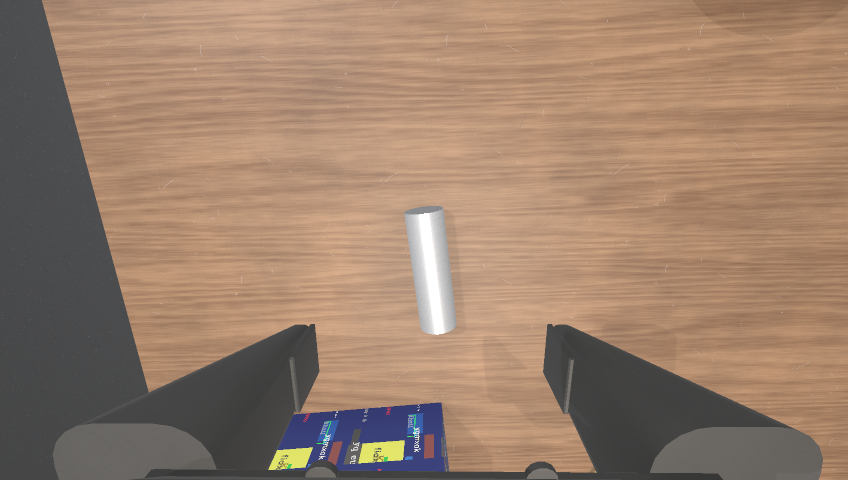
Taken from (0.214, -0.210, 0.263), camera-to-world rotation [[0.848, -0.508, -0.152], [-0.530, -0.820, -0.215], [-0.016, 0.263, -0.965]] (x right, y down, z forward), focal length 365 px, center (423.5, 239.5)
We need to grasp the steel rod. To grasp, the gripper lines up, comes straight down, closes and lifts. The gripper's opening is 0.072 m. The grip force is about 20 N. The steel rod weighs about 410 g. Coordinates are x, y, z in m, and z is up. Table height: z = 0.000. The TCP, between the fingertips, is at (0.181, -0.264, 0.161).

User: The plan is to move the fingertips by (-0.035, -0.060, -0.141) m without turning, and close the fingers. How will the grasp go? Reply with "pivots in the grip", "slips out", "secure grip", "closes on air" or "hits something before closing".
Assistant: slips out

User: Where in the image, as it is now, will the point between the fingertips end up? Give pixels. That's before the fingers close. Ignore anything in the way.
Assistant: (432, 326)
